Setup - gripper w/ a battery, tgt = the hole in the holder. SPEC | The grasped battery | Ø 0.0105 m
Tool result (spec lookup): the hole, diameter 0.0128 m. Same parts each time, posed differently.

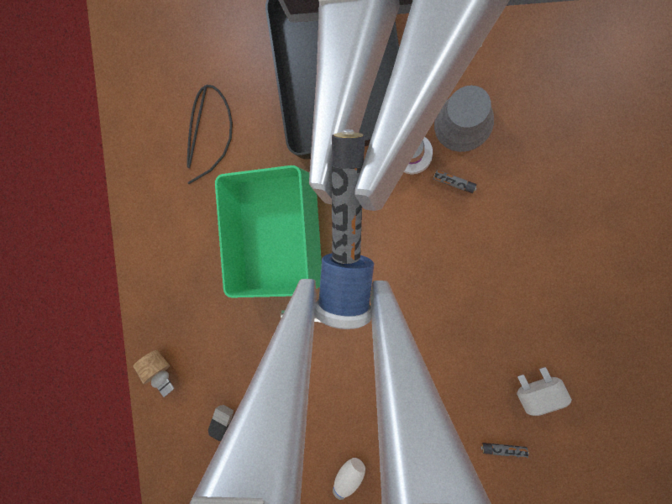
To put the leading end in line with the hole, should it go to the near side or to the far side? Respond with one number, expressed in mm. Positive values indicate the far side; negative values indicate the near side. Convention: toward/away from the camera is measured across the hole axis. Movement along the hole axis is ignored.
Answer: 5
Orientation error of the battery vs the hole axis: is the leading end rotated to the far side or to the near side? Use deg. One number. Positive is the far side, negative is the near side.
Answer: 11
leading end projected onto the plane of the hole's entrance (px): [345, 263]
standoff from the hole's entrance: 2 mm

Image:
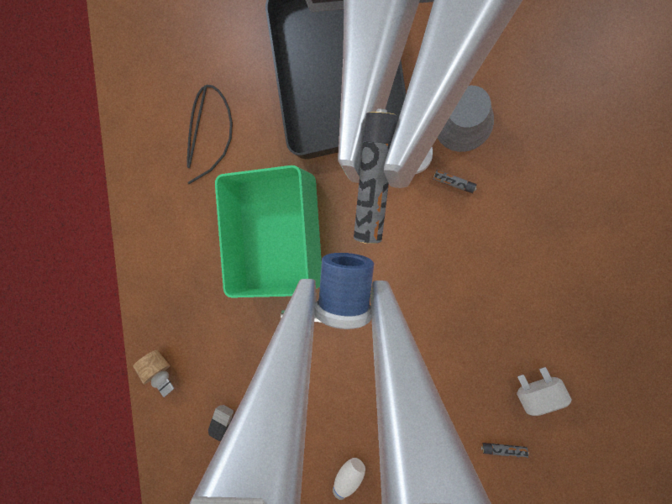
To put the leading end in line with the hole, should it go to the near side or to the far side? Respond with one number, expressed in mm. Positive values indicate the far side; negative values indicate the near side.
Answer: 3
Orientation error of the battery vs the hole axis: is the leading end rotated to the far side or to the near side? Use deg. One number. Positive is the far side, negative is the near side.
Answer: 0
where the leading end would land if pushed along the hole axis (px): [364, 264]
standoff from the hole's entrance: 9 mm

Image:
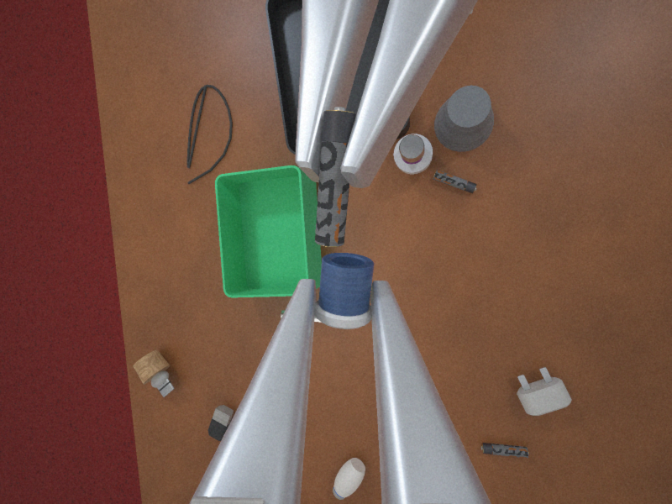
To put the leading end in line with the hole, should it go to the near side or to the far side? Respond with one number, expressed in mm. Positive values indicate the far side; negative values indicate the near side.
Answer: 9
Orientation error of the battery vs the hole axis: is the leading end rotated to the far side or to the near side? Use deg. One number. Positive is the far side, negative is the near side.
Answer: 0
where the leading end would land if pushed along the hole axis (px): [327, 265]
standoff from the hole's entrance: 8 mm

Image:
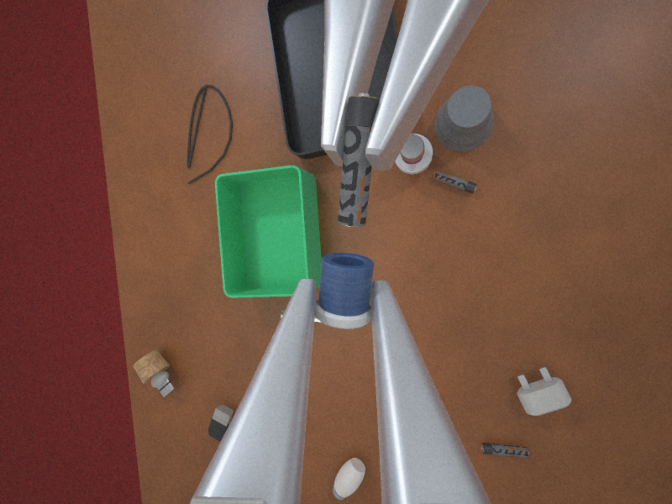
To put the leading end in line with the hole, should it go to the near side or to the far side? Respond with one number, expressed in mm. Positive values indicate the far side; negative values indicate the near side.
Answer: 0
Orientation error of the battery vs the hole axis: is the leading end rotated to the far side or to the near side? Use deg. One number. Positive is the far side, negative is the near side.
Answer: 0
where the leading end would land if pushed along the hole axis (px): [348, 260]
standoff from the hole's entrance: 14 mm

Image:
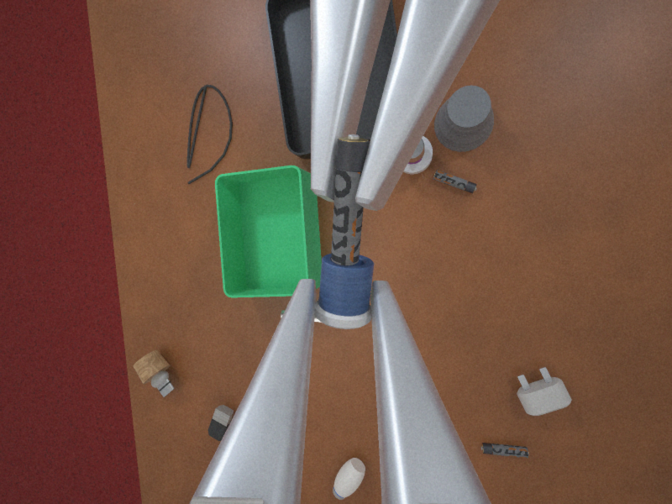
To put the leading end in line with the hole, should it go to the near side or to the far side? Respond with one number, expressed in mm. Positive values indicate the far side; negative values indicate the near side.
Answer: 3
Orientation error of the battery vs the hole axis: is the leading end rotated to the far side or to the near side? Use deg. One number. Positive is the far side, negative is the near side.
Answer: 9
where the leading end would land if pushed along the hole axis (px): [344, 262]
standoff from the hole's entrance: 1 mm

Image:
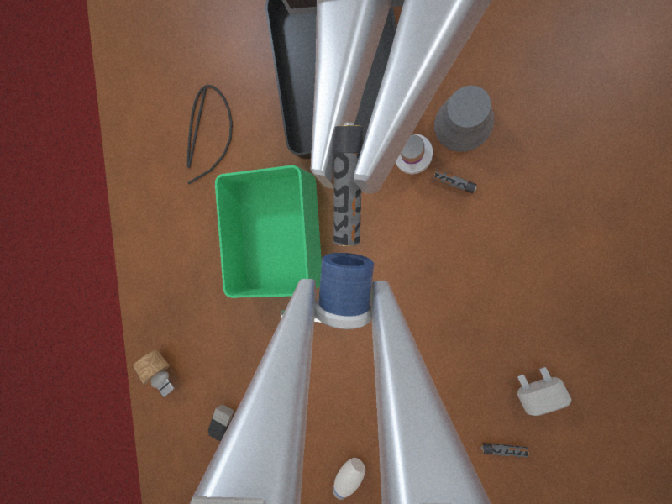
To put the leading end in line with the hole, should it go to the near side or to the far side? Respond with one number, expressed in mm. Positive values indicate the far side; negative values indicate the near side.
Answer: -5
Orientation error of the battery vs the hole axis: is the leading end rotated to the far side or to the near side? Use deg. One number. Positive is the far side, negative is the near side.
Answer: -2
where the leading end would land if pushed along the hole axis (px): [345, 256]
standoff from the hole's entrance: 5 mm
